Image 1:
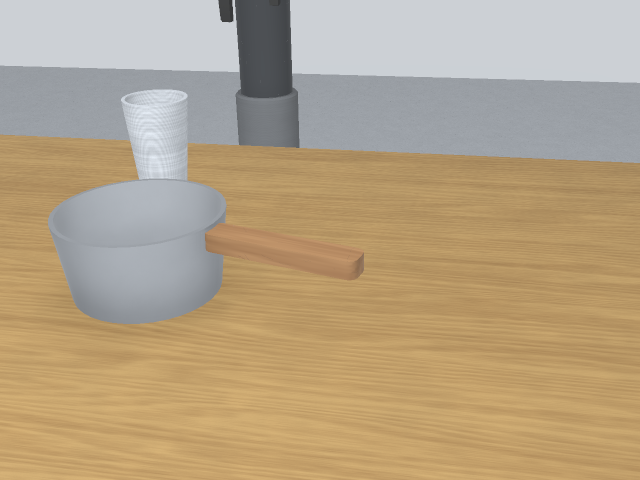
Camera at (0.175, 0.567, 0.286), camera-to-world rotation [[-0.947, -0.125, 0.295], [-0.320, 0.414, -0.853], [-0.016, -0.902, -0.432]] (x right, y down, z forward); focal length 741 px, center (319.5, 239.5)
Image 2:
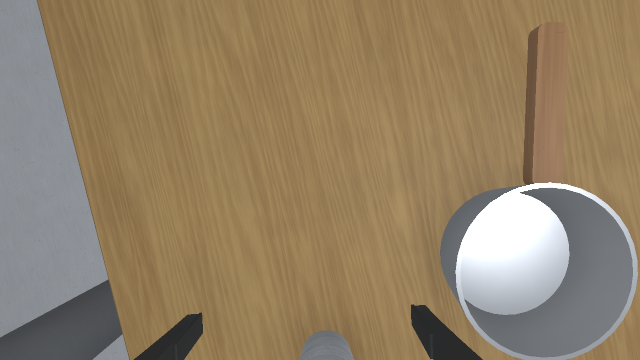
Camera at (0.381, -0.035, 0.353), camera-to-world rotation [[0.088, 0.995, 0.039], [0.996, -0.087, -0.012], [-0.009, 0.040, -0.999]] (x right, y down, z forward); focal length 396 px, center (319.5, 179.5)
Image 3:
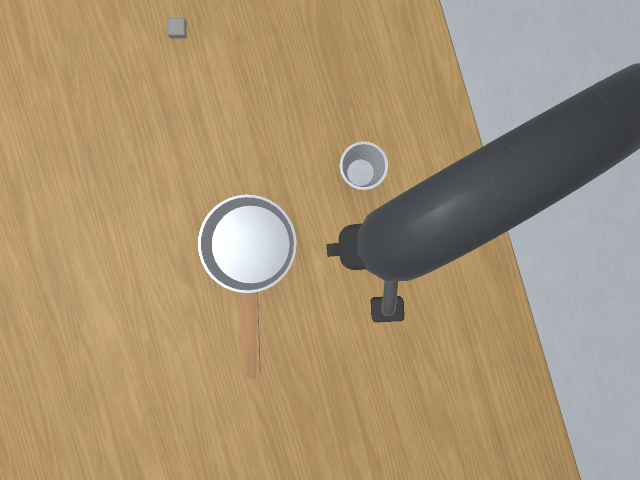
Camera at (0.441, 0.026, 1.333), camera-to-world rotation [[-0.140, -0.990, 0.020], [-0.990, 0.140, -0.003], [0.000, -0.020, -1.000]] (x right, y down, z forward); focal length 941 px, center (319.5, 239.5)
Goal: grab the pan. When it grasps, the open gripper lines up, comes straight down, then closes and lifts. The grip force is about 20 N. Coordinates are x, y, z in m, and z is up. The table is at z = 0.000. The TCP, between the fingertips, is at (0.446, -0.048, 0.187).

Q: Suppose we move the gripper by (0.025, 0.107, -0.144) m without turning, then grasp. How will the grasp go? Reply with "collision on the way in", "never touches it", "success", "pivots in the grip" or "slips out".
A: success

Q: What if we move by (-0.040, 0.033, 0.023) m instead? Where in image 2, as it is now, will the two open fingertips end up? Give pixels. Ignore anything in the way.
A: (263, 233) and (508, 223)

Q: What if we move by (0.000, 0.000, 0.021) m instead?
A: (185, 344) and (423, 335)

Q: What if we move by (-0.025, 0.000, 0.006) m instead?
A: (192, 268) and (409, 259)

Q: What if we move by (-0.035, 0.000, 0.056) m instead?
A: (131, 279) and (444, 267)
